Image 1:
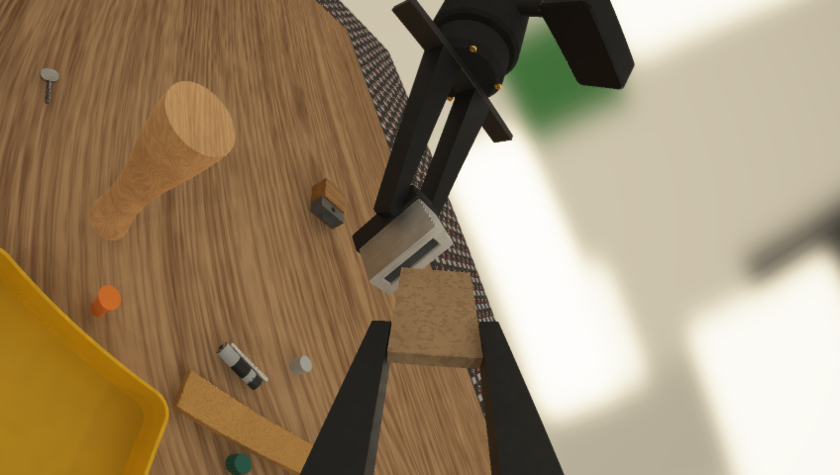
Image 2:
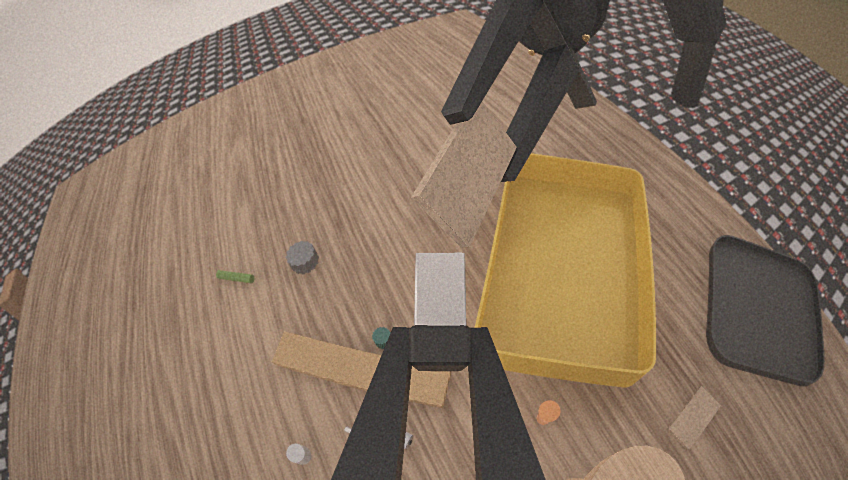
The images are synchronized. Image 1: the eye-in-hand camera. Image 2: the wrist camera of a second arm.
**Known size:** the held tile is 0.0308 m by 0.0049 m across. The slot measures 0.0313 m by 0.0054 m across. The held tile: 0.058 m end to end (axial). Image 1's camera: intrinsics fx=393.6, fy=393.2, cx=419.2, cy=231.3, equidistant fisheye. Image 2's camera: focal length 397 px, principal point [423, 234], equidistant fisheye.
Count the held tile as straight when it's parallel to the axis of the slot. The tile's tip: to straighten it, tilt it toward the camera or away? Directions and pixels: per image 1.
Toward, by 22°.

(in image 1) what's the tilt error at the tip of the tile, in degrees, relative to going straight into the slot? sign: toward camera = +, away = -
-22°

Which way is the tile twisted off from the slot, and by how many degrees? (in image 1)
Clockwise, 44°

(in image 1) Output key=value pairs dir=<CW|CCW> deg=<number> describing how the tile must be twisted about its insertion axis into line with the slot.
dir=CCW deg=44

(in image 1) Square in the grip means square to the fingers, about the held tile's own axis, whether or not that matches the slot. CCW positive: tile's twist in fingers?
-5°

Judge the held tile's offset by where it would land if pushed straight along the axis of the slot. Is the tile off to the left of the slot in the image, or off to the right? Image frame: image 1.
It's off to the right.

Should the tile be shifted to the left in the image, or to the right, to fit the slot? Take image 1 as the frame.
It should be shifted to the left.

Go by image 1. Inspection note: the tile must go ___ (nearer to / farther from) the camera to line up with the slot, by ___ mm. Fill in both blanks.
Farther from, 2.9 mm

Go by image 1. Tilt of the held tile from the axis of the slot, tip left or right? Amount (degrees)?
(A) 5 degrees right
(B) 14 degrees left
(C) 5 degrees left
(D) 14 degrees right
D
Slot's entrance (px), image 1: [411, 262]
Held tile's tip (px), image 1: [435, 274]
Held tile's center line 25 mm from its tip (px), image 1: [435, 305]
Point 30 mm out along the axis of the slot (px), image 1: [432, 307]
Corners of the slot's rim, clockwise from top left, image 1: [384, 279], [433, 239], [439, 244], [390, 284]
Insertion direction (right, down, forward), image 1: [-0.32, -0.59, 0.74]
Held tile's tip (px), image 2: [441, 223]
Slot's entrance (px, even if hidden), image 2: [440, 271]
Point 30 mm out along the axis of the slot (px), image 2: [440, 200]
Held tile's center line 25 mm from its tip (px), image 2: [467, 175]
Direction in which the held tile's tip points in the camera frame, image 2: [-0.44, 0.79, -0.42]
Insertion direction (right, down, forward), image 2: [-0.01, 0.93, -0.38]
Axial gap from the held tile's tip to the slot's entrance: 16.3 mm
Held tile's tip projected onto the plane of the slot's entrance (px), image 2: [441, 264]
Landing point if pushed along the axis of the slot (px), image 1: [423, 251]

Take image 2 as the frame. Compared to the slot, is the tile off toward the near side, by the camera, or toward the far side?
Toward the near side, 8.1 mm.

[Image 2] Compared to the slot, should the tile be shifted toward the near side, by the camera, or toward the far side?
Toward the far side, 8.1 mm.
